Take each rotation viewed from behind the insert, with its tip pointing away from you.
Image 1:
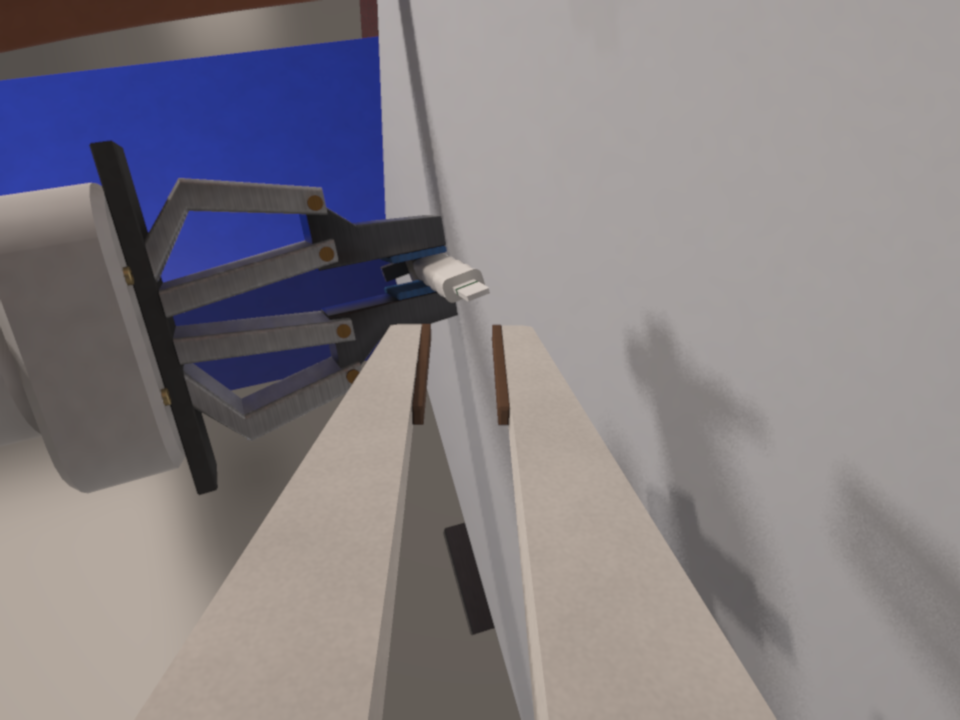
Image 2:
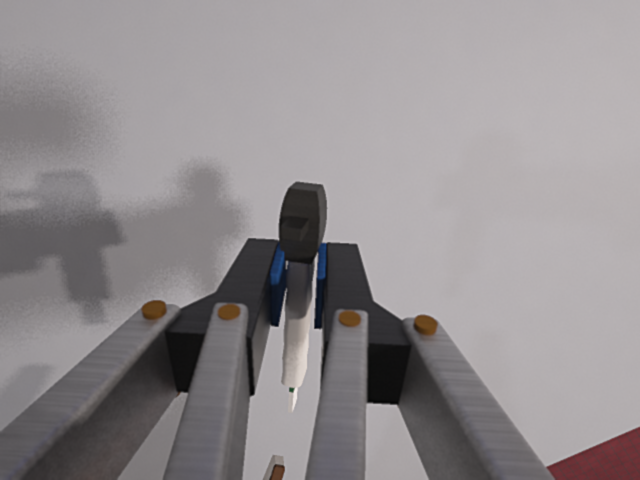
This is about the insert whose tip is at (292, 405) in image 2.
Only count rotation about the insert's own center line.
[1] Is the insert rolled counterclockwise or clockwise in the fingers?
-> Clockwise

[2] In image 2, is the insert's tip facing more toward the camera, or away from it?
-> Away
